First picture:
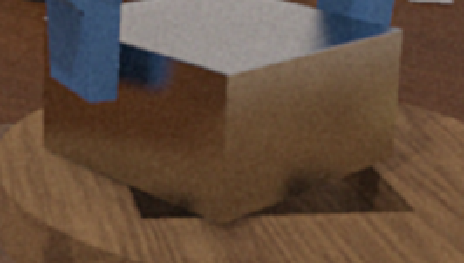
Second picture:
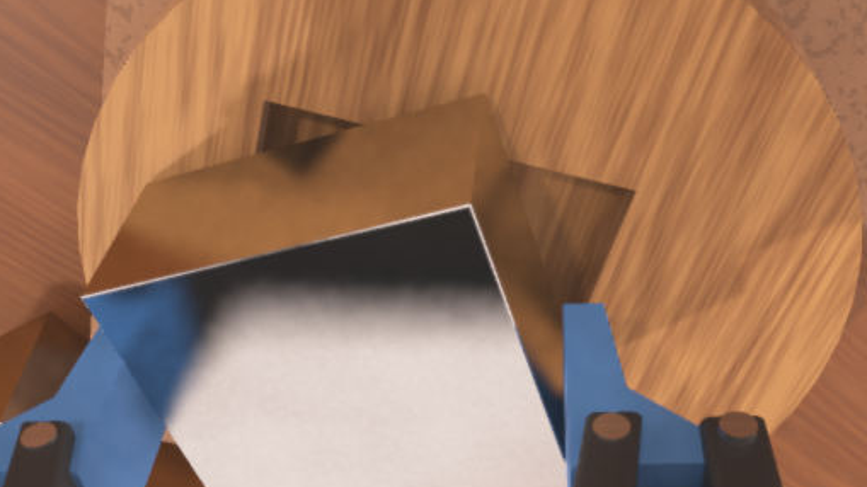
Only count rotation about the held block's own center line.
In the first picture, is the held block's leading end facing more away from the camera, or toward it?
Away
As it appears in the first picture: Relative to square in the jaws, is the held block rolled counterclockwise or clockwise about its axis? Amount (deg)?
Counterclockwise, 14°
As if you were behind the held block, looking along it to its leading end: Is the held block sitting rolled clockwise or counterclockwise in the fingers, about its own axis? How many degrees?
Counterclockwise, 14°
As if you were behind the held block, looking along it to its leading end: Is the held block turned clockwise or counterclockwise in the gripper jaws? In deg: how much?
Counterclockwise, 14°
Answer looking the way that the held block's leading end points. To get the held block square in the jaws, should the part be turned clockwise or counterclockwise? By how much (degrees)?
Clockwise, 14°
